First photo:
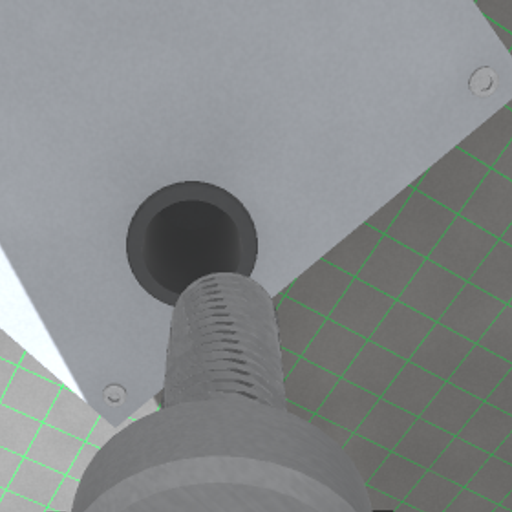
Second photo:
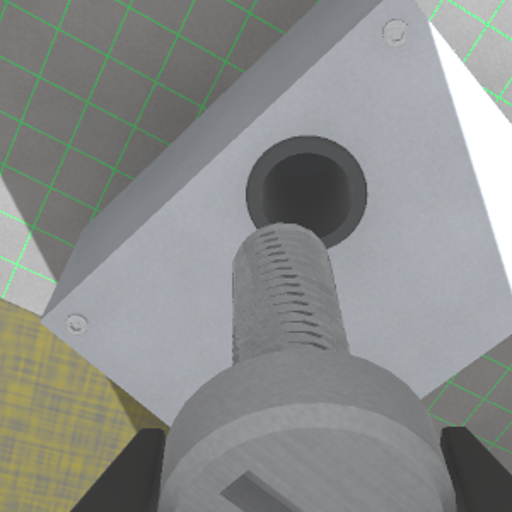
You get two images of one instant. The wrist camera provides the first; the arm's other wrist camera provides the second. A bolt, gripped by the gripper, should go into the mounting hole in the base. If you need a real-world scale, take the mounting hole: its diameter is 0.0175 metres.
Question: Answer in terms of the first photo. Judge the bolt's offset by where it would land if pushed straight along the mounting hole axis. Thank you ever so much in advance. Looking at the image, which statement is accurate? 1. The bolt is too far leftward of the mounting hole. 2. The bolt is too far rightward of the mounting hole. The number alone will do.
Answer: 2

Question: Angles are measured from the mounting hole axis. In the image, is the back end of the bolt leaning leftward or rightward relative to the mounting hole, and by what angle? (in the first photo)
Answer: Leftward, 2°

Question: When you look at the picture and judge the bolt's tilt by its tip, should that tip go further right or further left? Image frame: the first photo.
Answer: The tip should go further left.

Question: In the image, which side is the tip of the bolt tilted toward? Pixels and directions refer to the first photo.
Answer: Right
